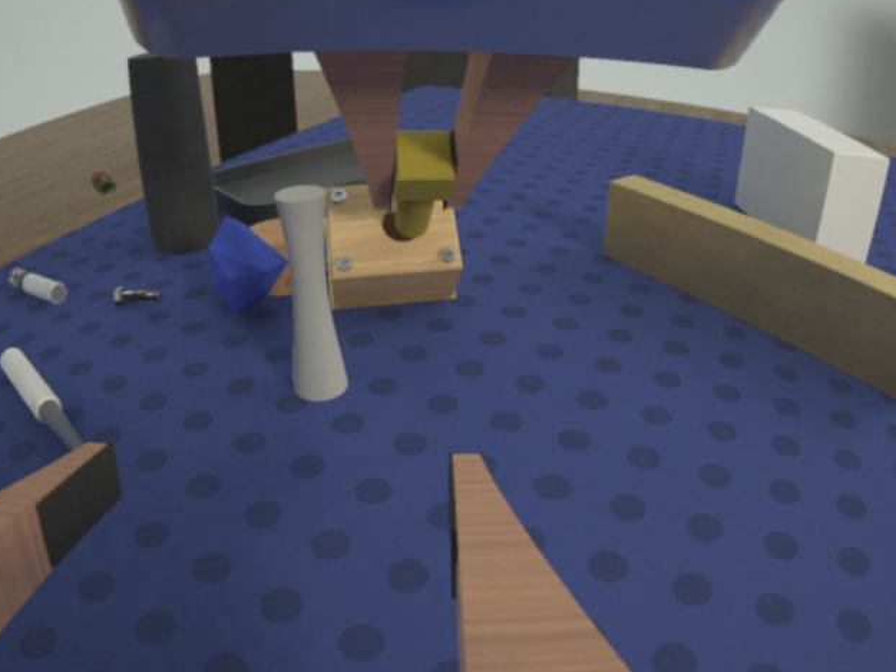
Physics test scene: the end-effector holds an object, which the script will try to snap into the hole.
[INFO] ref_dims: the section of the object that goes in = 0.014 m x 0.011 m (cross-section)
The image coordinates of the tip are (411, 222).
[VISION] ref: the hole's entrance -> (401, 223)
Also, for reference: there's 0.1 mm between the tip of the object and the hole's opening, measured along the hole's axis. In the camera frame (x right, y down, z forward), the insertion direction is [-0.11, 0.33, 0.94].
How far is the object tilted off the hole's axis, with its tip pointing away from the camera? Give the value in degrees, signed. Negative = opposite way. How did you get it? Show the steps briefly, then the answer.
If it were straight, the object would be seen about 27° from end-on
It's seen about 27° from end-on
Its back end leans 27 - 27 = 0°
=> 0
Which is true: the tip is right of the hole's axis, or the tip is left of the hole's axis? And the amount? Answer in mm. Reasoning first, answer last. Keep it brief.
Tip at (411, 222), hole at (401, 223)
Gap along the axis ≈ 0.1 mm
Pushed straight in, it lands at (411, 222)
Its miss has a component of 9.9 px right
Scale that way ≈ 2.48 px/mm
Offset = 9.9 / 2.48 = 4.0 mm
=> 4.0 mm right
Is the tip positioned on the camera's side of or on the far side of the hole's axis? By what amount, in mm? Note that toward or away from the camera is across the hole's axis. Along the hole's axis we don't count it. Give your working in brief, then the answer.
Tip at (411, 222), hole at (401, 223)
Gap along the axis ≈ 0.1 mm
Pushed straight in, it lands at (411, 222)
Its miss has a component of 1.5 px away from the camera
Scale that way ≈ 2.2 px/mm
Offset = 1.5 / 2.2 = 0.7 mm
=> 0.7 mm to the far side
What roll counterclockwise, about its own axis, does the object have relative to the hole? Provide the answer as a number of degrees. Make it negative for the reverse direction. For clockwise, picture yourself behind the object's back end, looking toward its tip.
-3
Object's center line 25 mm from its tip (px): (417, 192)
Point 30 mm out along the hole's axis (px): (407, 186)
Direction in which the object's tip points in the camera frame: [-0.11, 0.33, 0.94]
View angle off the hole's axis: 27°
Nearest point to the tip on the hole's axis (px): (401, 222)
